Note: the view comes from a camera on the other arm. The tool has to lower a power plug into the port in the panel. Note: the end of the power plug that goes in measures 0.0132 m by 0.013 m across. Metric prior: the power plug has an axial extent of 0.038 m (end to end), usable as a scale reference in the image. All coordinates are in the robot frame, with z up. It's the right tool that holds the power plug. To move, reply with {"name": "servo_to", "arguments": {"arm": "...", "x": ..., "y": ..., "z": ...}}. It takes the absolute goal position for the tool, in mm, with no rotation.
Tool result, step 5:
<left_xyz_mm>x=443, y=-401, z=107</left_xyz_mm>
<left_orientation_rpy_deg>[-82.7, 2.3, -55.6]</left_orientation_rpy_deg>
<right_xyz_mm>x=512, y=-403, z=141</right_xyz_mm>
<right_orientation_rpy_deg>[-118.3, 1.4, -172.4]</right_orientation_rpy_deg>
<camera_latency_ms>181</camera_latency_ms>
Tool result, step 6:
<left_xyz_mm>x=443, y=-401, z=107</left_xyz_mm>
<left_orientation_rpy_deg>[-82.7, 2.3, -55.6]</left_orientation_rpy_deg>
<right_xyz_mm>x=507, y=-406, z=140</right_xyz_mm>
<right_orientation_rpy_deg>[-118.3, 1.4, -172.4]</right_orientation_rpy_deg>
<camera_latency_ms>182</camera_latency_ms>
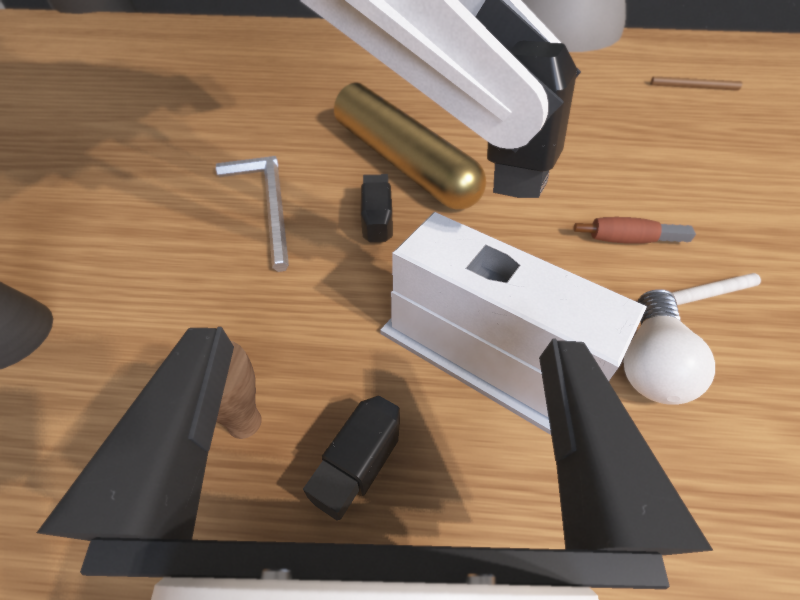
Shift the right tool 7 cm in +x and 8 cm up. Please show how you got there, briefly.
Now at x=507, y=-406, z=140
Move by x=70, y=0, z=80
x: 507 + 70 = 577
y: -406 + 0 = -406
z: 140 + 80 = 220
Answer: {"name": "servo_to", "arguments": {"arm": "right", "x": 577, "y": -406, "z": 220}}
